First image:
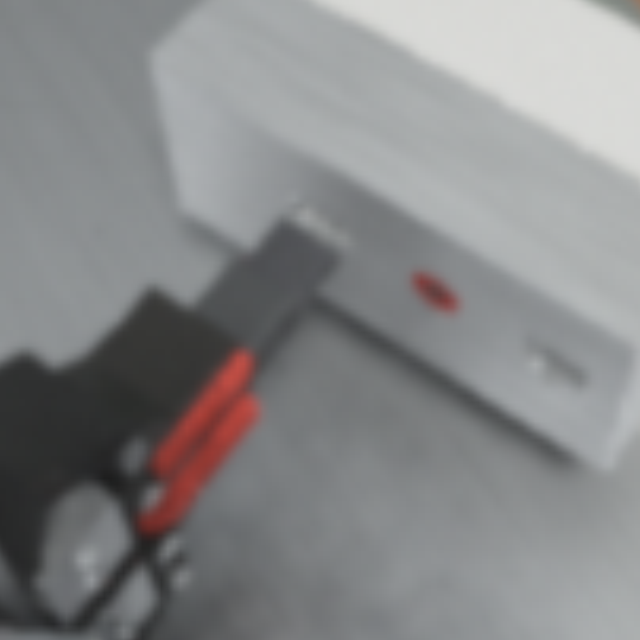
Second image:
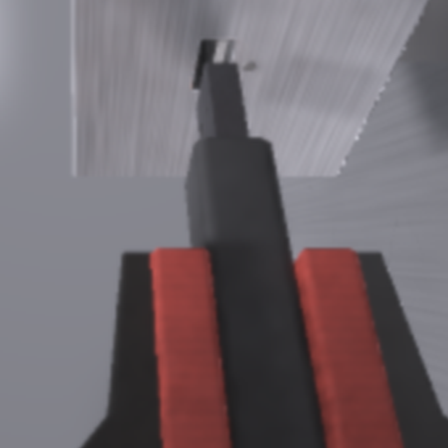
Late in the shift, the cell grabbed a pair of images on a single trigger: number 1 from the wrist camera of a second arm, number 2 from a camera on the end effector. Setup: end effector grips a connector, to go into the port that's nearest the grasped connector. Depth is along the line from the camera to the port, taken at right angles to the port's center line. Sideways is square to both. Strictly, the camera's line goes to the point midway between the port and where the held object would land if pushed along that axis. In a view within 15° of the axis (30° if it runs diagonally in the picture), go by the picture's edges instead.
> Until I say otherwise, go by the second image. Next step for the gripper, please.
It's lined up and straight, so guide it straight in.
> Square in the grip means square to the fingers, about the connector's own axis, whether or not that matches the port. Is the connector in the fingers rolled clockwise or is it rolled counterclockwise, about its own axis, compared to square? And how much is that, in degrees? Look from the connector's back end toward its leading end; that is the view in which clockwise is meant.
0°
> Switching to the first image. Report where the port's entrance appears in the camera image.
[323, 224]
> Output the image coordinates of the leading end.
[310, 239]
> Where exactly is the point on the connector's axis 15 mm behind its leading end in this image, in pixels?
[256, 304]
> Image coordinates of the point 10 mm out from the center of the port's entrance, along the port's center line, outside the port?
[287, 266]
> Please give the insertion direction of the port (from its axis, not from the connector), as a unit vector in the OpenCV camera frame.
[0.57, -0.73, 0.37]
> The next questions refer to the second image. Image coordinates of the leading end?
[215, 85]
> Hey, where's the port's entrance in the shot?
[212, 65]
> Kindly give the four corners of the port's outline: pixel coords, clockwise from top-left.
[200, 39], [236, 39], [223, 89], [191, 89]
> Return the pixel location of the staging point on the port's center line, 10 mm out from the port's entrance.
[221, 125]
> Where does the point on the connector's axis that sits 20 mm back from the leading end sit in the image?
[234, 220]
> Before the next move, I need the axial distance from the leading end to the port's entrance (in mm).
3.5
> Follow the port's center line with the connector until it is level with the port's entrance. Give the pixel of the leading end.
[212, 65]
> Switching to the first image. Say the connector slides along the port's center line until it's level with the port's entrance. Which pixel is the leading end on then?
[323, 224]
